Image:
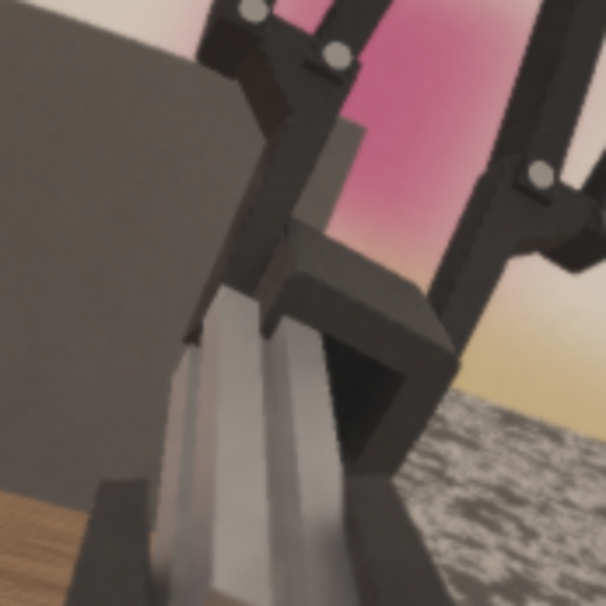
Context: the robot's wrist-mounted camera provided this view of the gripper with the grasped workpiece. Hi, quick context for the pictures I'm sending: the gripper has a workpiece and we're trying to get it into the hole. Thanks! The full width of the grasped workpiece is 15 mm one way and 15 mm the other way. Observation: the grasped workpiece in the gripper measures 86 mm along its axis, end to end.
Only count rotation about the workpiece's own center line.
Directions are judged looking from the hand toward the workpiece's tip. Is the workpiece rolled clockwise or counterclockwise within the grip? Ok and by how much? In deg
27° clockwise
